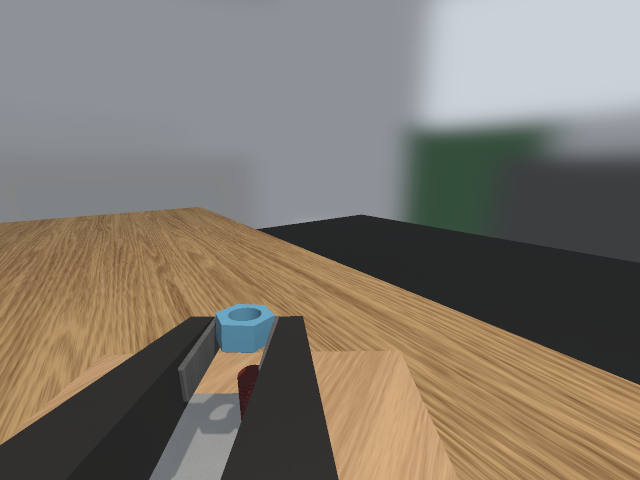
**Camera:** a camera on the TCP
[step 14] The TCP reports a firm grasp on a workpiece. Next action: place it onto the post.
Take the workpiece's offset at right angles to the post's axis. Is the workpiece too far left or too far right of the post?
left
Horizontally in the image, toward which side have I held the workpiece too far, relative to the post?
The left.
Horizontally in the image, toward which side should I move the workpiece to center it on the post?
The right.
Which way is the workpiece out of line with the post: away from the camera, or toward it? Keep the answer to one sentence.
It is out of line toward the camera.
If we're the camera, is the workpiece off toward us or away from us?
toward us
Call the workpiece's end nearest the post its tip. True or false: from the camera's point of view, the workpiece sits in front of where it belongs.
True
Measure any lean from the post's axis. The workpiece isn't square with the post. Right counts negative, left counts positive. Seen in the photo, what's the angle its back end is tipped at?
-5°
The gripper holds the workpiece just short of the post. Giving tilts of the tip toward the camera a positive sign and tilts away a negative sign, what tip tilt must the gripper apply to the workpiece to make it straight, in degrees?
-5°
